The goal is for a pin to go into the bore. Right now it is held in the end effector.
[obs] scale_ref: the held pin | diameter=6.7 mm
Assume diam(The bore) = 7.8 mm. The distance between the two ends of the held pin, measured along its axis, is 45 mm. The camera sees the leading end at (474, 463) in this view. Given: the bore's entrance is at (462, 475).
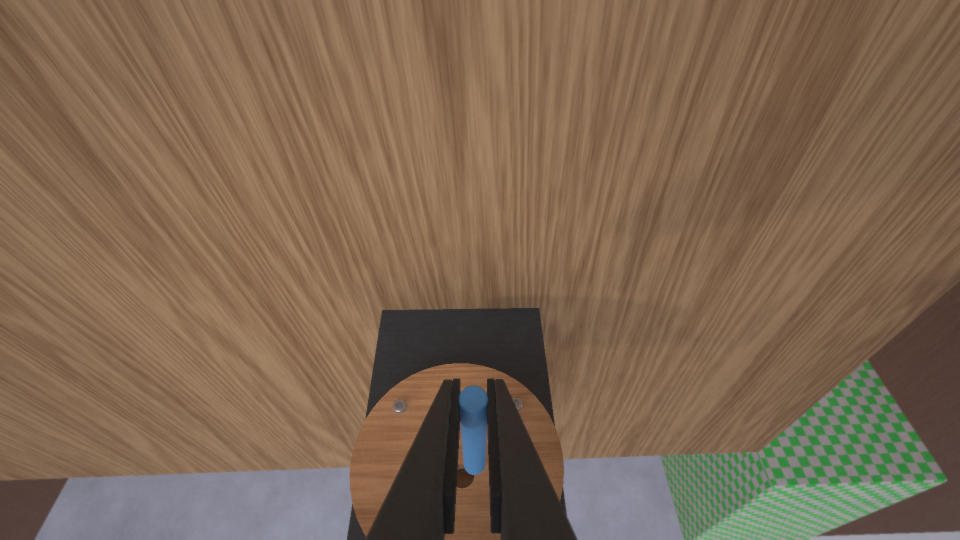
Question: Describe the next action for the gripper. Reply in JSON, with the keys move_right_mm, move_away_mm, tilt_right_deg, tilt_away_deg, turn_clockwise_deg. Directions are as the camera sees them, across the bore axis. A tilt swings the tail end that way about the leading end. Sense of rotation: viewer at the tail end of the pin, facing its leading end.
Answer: {"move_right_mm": -4.1, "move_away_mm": 0.4, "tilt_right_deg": 0, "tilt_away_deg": 0, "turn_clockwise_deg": 0}
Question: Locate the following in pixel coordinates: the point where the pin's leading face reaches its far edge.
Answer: (473, 452)
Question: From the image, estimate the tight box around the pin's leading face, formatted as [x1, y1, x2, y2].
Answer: [463, 452, 485, 475]
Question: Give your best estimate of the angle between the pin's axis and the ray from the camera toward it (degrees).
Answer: 18°
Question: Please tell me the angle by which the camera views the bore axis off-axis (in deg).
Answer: 17°
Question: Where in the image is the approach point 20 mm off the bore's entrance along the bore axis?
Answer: (460, 454)
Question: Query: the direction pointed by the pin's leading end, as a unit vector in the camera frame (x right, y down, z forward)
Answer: [0.00, 0.66, 0.75]
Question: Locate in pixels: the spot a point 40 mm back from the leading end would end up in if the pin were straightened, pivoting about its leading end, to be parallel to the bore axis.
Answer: (473, 408)
